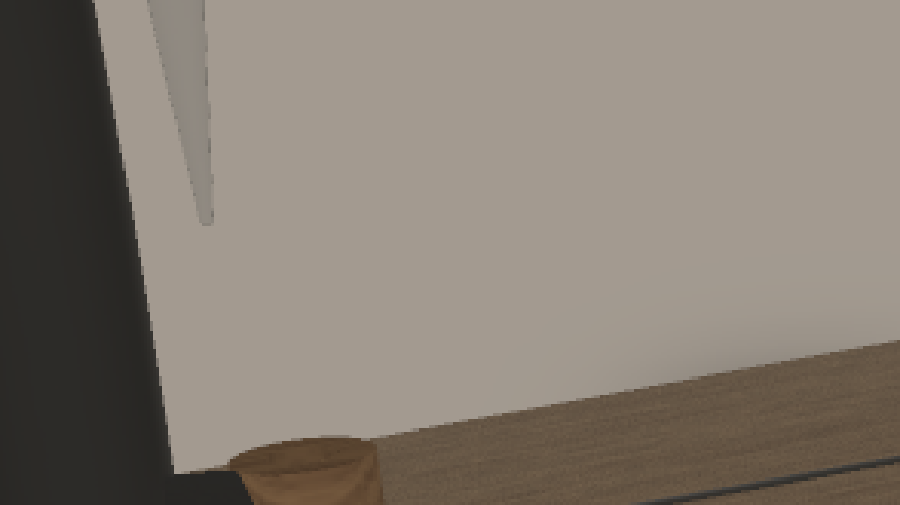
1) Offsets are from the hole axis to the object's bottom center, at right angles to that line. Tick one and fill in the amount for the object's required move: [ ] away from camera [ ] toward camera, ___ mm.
Toward camera, 6.0 mm
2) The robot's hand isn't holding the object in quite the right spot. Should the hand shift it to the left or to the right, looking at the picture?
It should shift it to the right.
